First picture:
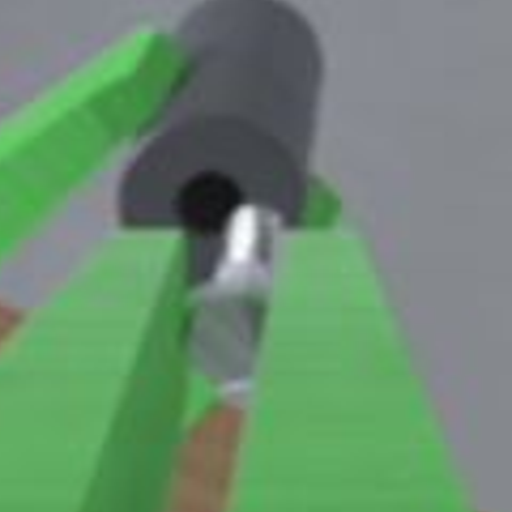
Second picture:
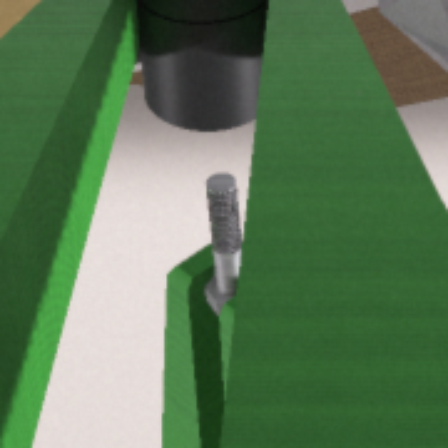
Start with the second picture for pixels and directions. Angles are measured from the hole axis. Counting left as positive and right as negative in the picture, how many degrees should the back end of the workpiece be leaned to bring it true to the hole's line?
2°
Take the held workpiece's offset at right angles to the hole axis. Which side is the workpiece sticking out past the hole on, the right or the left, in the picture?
right
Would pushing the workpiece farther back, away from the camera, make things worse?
Yes
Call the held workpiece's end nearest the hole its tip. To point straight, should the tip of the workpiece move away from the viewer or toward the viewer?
away
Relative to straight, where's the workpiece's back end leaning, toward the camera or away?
It's leaning away from the camera.
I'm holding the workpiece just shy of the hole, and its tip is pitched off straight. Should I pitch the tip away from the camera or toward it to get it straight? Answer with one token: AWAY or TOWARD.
AWAY
